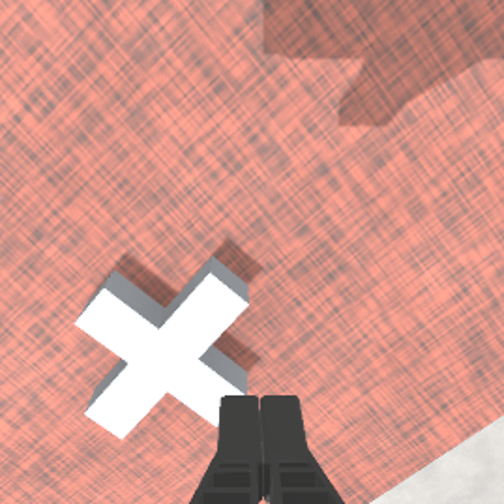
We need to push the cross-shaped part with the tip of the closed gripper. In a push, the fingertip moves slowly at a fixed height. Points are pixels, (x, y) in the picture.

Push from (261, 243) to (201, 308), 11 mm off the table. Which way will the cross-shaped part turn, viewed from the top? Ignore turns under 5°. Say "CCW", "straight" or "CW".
straight
